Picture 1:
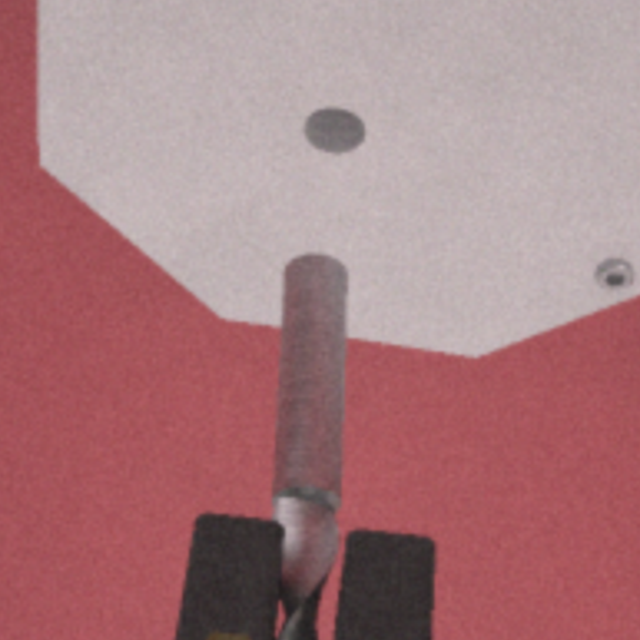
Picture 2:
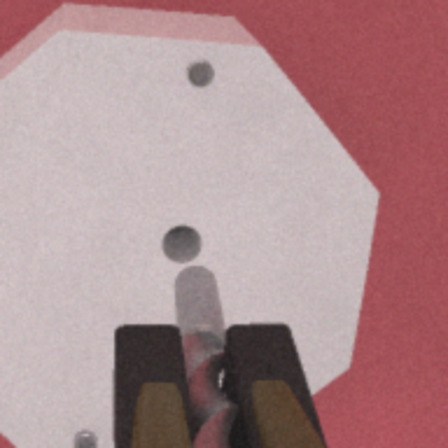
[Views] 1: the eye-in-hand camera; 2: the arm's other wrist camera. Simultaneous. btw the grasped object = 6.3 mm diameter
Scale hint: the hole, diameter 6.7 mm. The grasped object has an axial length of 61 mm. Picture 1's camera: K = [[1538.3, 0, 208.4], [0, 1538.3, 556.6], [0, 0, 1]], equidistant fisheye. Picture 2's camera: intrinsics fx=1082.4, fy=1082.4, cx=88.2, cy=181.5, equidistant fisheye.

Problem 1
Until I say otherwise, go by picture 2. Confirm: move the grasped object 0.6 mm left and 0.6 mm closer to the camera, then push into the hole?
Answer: No. That move goes the wrong way. Swing the grasped object's rear end 5° farther from the camera, pivoting on its leading end. Move the grasped object 0.6 mm left and 0.6 mm farther from the camera. Then slide it straight in.
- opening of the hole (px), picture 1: [334, 130]
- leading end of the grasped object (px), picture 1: [316, 268]
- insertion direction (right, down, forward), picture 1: [0.13, -0.85, 0.52]
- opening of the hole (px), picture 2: [182, 244]
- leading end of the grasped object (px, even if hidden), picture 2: [195, 284]
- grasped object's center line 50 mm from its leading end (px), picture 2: [213, 426]
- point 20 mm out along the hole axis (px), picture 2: [192, 290]
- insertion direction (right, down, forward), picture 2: [0.00, -0.29, 0.96]
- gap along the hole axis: 19.7 mm
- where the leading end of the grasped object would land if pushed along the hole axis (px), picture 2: [184, 240]
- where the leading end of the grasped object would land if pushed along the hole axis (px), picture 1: [330, 135]
